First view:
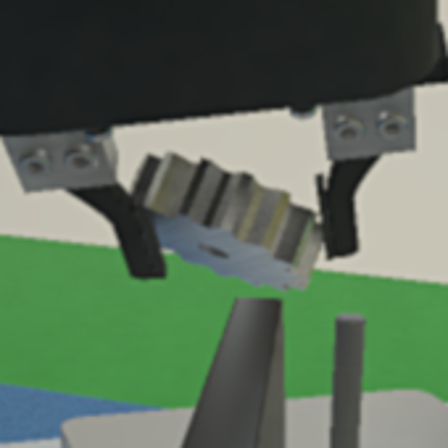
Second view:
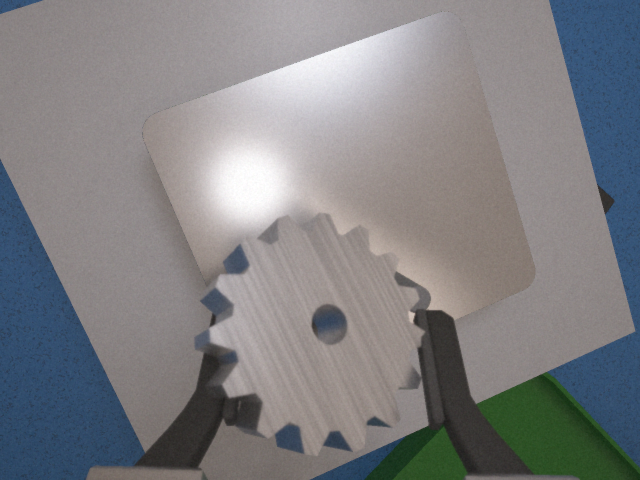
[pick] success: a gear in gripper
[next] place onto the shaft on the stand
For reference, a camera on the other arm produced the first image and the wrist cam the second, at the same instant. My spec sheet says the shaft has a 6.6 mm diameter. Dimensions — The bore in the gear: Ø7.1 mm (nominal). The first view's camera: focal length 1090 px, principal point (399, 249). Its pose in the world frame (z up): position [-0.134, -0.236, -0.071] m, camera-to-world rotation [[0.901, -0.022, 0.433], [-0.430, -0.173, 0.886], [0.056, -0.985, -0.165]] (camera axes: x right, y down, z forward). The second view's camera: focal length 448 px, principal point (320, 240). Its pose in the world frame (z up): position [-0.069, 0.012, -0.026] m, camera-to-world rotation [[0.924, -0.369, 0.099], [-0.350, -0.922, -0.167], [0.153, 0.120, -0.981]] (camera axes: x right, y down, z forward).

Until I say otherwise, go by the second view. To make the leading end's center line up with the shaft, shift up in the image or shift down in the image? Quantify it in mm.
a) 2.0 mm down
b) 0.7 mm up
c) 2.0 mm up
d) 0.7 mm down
c
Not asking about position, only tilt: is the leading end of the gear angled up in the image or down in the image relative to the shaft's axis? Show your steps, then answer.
Leading end at (301, 332)
10 mm back along its center line: (324, 325)
If it were straight, that would be at (308, 351)
The difference has a component of 21.8 px up in the image
At about 5.44 px/mm, that's 21.8 / 5.44 = 4.0 mm
Its tail end leans asin(4.0 / 10) = 24° that way, so its leading end points down in the image
So: down
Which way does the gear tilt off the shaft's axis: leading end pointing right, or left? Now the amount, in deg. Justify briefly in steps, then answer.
Leading end at (301, 332)
10 mm back along its center line: (324, 325)
If it were straight, that would be at (308, 351)
The difference has a component of 17.0 px right
At about 5.58 px/mm, that's 17.0 / 5.58 = 3.0 mm
Its tail end leans asin(3.0 / 10) = 17° that way, so its leading end points left
So: left, 17°
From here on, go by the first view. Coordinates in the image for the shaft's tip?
(350, 316)
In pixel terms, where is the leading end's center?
(213, 251)
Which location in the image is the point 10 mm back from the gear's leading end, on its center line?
(231, 208)
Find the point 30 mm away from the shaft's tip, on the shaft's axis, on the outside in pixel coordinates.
(357, 176)
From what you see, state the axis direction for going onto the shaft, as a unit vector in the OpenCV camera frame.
[-0.06, 0.98, 0.17]
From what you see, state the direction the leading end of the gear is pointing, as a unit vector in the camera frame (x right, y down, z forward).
[-0.32, 0.91, -0.28]
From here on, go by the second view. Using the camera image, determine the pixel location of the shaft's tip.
(418, 300)
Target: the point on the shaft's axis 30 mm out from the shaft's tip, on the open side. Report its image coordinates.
(483, 344)
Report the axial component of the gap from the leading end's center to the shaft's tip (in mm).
13.2 mm
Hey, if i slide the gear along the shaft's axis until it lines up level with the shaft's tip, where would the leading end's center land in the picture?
(295, 314)
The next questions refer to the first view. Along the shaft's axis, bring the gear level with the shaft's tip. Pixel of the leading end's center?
(212, 313)
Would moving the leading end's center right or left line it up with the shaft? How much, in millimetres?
right, 29.2 mm
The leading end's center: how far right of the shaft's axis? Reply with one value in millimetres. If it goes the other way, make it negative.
-29.2
